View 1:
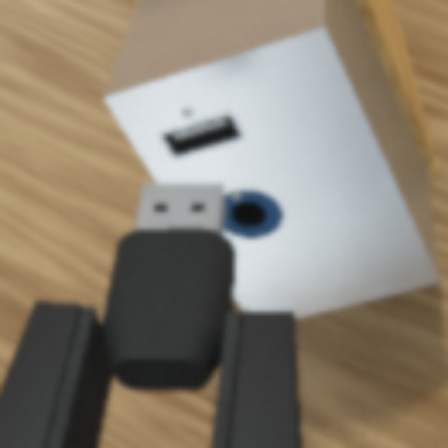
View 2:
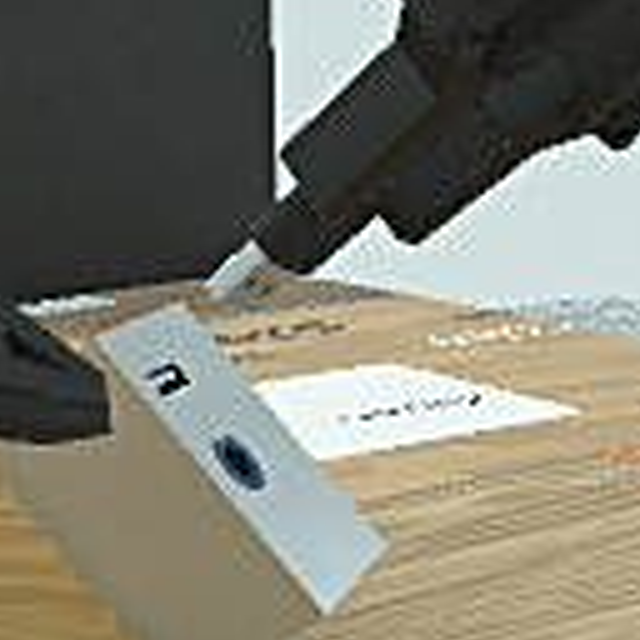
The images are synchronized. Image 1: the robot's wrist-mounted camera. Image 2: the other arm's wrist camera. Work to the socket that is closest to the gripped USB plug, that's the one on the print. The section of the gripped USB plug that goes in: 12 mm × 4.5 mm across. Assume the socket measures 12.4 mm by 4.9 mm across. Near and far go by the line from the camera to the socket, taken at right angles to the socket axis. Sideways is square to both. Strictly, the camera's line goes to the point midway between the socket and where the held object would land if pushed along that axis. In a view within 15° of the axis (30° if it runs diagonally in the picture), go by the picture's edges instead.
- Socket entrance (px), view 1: [201, 136]
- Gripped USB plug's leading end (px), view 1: [184, 193]
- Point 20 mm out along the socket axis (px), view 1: [186, 220]
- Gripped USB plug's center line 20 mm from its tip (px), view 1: [171, 293]
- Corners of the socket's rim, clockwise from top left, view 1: [161, 135], [229, 114], [242, 136], [175, 156]
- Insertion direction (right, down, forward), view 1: [-0.01, -0.53, 0.85]
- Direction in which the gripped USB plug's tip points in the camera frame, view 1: [-0.05, -0.52, 0.85]
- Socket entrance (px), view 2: [168, 379]
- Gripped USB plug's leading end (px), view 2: [229, 298]
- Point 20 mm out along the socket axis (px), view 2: [248, 306]
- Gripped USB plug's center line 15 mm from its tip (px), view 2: [292, 241]
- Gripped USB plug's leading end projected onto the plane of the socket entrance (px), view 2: [158, 363]
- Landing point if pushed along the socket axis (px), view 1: [198, 119]
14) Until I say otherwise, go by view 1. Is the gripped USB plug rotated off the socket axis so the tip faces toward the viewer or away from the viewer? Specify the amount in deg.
1° away
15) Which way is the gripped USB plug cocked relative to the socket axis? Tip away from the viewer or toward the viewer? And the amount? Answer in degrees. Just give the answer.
1° away
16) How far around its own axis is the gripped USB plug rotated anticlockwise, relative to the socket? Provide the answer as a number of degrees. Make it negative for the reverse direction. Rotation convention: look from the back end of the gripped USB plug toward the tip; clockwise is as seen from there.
-20
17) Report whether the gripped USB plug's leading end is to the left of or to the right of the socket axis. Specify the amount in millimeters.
1.1 mm left
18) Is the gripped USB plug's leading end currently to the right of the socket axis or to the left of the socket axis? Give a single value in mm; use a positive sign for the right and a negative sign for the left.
-1.1
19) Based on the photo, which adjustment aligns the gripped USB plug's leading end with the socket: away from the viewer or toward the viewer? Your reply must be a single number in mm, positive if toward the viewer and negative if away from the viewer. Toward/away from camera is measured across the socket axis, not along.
-3.4
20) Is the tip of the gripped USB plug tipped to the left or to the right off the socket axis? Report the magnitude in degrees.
2° left
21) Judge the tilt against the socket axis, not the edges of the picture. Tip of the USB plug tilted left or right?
Left
